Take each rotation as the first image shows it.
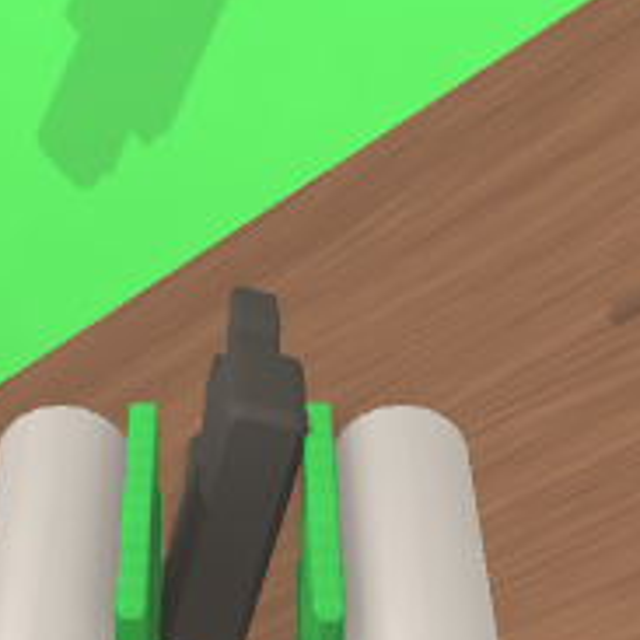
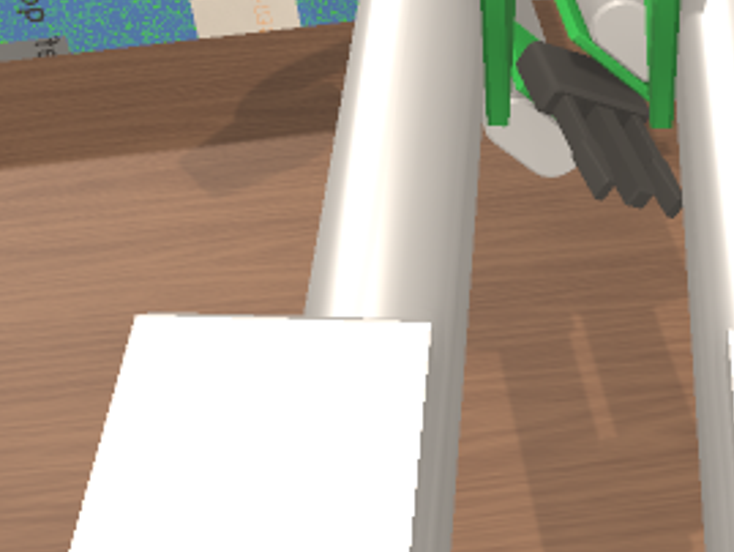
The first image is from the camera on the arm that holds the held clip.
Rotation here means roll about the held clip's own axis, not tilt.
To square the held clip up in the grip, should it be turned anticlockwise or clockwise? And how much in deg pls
15° anticlockwise
